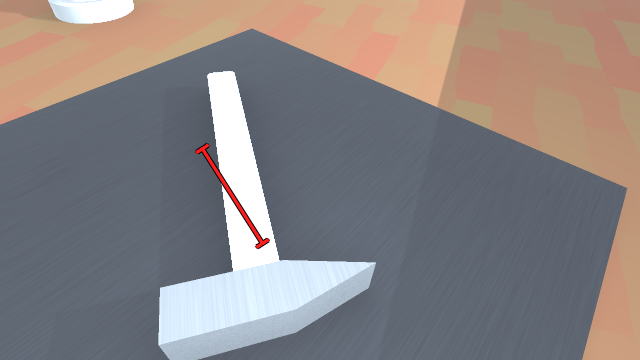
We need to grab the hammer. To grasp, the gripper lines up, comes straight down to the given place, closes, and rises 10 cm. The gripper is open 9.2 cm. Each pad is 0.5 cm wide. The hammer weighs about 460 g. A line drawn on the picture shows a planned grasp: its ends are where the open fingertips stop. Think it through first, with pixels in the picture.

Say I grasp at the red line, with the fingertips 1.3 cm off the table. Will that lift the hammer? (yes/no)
Open fingertips: (202, 148) and (262, 243)
Way in: a finger hits the hammer at (260, 244).
Answer: no
